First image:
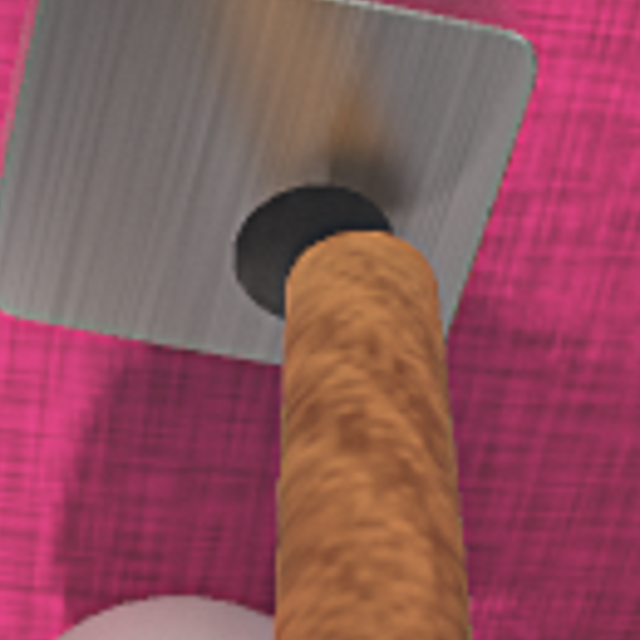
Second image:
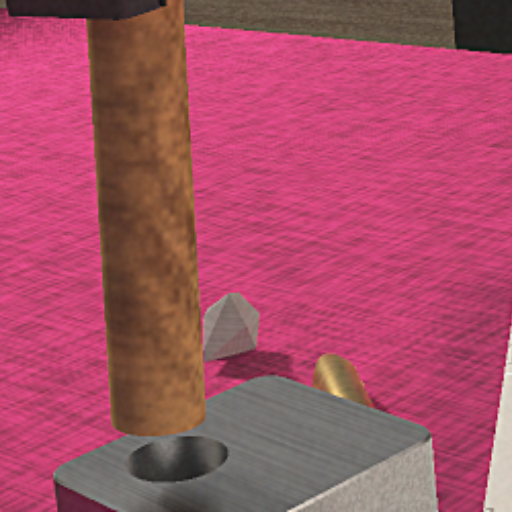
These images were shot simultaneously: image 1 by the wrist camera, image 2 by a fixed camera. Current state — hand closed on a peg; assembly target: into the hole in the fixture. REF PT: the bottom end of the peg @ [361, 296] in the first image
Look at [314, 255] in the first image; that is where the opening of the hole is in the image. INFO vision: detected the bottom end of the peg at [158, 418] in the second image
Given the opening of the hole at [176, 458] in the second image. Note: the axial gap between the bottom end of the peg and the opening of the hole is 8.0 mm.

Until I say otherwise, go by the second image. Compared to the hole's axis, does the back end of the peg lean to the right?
Yes
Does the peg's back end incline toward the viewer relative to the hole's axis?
No
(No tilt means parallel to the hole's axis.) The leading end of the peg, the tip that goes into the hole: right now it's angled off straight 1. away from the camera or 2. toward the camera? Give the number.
2
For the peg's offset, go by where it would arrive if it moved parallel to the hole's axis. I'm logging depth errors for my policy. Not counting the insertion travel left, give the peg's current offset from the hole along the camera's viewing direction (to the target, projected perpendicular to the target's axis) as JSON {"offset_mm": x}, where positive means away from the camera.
{"offset_mm": -3}
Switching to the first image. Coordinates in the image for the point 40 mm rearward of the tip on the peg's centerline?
[371, 594]
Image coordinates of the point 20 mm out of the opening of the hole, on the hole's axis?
[333, 378]
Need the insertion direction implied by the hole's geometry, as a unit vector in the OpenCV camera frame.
[0.00, -0.38, 0.92]
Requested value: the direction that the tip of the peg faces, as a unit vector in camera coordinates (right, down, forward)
[0.08, -0.38, 0.92]
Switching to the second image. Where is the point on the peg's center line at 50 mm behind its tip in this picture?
[139, 86]
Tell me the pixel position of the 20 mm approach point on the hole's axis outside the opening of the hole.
[162, 333]
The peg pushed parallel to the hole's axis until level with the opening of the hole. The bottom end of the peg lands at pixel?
[164, 469]
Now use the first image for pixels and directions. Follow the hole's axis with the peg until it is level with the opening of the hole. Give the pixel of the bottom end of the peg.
[353, 249]
